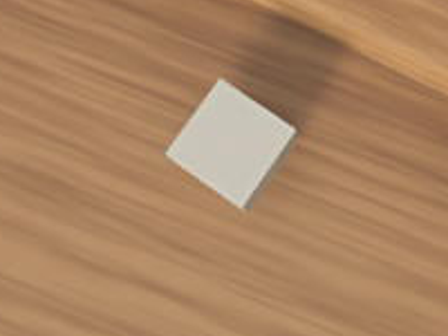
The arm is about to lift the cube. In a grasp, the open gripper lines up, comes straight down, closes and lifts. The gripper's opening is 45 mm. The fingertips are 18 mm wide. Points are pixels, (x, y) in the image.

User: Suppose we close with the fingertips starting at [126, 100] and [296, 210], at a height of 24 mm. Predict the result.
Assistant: The fingers miss it, and close on air.
